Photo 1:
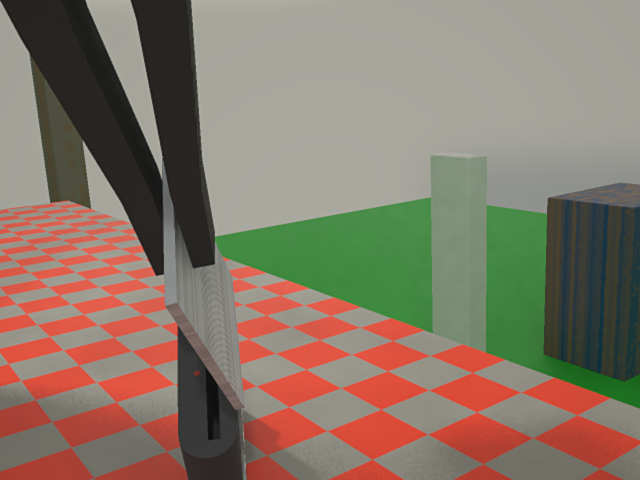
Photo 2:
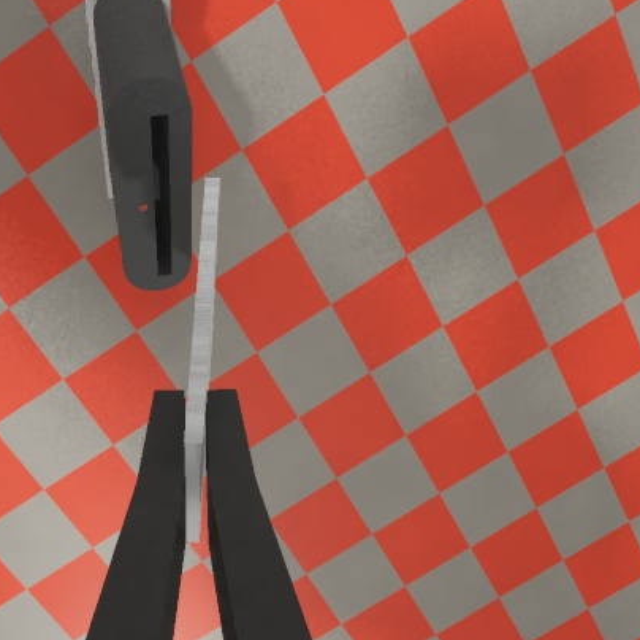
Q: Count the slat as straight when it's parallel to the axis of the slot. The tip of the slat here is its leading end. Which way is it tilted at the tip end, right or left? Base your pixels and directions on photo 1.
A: right
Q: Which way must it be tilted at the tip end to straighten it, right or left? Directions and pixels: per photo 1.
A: left
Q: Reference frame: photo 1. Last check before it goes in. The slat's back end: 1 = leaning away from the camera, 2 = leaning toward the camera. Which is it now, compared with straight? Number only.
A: 2
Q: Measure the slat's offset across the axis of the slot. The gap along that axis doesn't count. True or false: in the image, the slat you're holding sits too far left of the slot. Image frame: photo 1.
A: False
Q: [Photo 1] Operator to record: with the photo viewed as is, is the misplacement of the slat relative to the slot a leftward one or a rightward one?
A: Rightward
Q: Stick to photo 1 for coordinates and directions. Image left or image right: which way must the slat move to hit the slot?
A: Image left
